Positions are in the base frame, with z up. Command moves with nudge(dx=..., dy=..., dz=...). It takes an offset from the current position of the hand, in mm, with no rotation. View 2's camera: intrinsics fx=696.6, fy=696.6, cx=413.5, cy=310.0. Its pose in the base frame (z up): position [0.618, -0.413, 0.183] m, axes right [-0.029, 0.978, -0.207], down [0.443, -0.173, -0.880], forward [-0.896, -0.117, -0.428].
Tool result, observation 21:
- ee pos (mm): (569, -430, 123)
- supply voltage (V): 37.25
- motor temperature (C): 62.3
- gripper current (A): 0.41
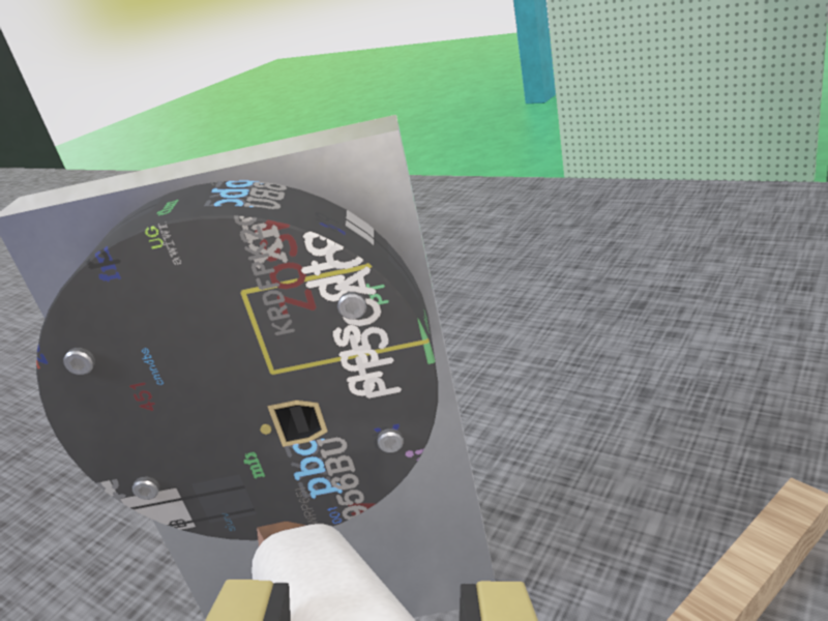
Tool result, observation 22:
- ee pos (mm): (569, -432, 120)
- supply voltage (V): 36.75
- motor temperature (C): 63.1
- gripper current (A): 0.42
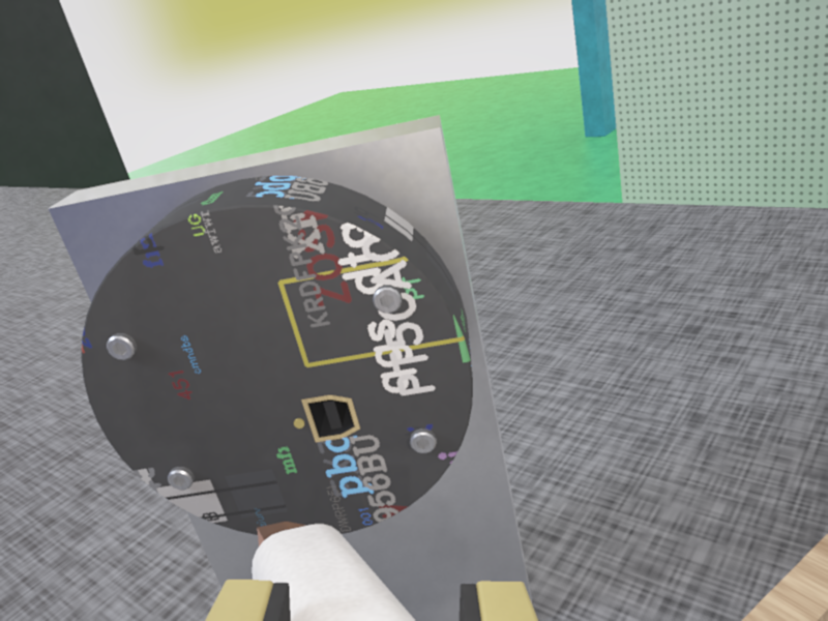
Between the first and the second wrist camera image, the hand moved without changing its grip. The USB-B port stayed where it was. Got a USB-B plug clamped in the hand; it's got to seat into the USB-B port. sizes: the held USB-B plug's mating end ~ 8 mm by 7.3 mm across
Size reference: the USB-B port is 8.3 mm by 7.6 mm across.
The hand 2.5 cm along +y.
nudge(dx=0, dy=25, dz=0)
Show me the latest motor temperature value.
63.1 C
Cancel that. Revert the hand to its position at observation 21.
nudge(dx=0, dy=2, dz=3)
